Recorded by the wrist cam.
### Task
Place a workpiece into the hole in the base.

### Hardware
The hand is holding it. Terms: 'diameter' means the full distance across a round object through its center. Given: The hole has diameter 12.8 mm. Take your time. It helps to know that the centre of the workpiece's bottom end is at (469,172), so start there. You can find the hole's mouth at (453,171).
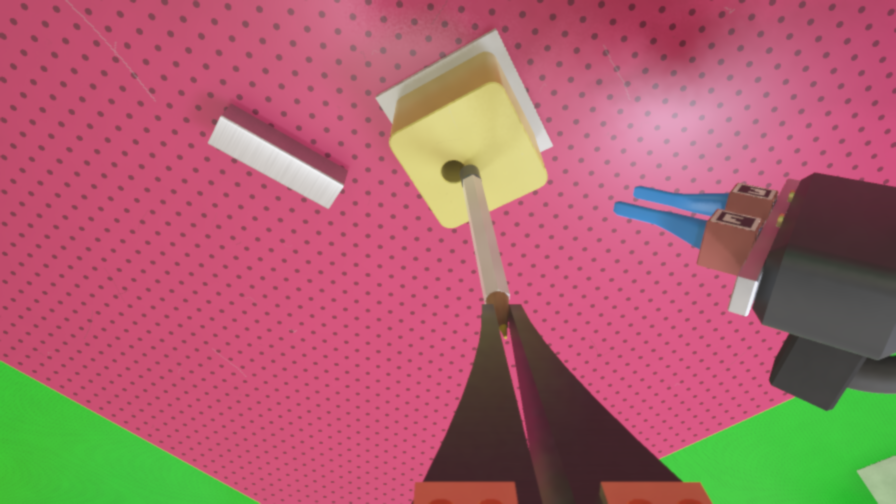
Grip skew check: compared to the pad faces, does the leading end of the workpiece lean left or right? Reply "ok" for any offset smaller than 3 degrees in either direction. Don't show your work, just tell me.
Left
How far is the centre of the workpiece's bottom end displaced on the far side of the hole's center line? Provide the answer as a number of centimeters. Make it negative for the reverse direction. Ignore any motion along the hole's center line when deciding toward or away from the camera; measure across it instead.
-0.04
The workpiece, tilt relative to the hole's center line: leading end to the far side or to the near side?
Near side
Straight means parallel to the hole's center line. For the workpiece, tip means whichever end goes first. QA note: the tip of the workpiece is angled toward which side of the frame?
Left
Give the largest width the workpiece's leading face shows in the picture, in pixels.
16
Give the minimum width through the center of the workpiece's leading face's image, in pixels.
14
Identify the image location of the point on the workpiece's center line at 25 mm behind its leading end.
(475,198)
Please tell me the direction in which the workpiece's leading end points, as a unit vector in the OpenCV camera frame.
[-0.07, -0.59, 0.81]
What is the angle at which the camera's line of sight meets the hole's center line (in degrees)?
27
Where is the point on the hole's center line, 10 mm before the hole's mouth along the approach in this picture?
(453,181)
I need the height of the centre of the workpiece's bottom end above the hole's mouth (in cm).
0.26
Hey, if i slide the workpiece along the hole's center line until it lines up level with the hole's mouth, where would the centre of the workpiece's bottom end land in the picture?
(469,170)
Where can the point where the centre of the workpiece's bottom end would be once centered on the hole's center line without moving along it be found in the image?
(453,174)
